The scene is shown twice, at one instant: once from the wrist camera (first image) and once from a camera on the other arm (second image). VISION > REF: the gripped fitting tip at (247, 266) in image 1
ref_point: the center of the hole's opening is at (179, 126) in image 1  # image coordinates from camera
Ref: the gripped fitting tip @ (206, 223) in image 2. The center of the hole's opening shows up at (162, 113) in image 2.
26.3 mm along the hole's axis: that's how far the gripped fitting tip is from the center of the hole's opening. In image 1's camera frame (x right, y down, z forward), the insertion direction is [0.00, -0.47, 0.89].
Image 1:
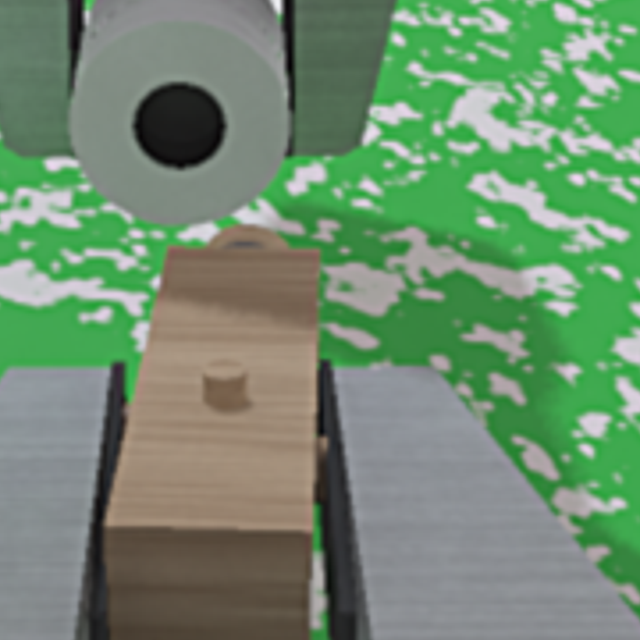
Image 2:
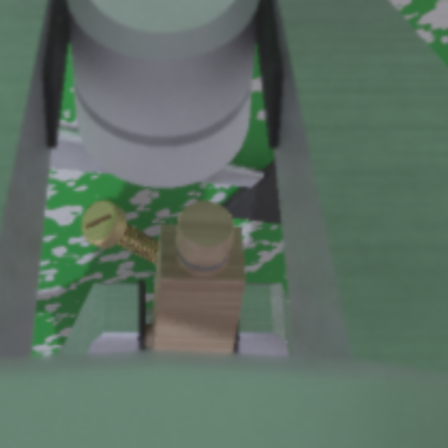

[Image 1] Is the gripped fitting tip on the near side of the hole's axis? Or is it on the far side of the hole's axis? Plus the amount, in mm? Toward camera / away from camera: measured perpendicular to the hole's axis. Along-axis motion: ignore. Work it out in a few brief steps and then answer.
Image 1: tip at (247, 266), hole at (179, 126)
Image 2: tip at (206, 223), hole at (162, 113)
Let g be the gap along the axis, d the offset away from image 1's camera, and s the offset to the right in image 1
s ≈ 5.8 mm
In image 1 it looks 10.8 mm out along the axis: 0.37 g + 0.93 d - 0.04 s = 10.8
In image 2 it looks 14.5 mm out along the axis: 0.59 g - 0.81 d - 0.01 s = 14.5
Solving: g = 26.5 mm, d = 1.3 mm
So: Far side, 1.3 mm
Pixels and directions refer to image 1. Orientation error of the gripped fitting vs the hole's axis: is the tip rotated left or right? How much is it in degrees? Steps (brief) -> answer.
Tip at (247, 266)
30 mm back along its center line: (226, 442)
If it were straight, that would be at (253, 469)
The difference has a component of 27.6 px left
At about 15.44 px/mm, that's 27.6 / 15.44 = 1.8 mm
Its rear end leans asin(1.8 / 30) = 3° that way, so its tip points right
So: Right, 3°
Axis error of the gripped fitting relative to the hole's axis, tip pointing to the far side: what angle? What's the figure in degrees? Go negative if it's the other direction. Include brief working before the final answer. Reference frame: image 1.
If it were straight, the gripped fitting would be seen about 26° from end-on
It's seen about 22° from end-on
Its rear end leans 26 - 22 = 4° to the near side, so its tip points to the far side
So: 4
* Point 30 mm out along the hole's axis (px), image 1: (172, 272)
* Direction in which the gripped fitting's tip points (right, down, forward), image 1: [0.06, -0.40, 0.91]
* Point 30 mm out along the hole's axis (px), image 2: (162, 247)
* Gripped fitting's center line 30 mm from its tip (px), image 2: (189, 342)
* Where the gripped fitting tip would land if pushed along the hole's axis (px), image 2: (212, 103)
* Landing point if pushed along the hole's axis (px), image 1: (243, 140)
